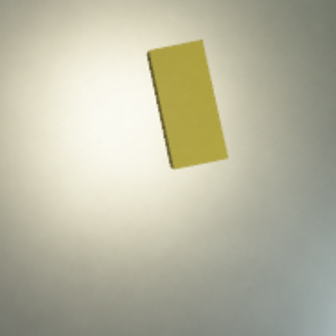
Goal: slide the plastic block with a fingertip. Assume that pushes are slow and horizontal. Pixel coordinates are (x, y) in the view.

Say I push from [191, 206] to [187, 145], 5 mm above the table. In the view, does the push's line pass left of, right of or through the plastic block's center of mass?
Through it

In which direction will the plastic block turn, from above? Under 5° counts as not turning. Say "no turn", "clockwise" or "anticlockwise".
no turn
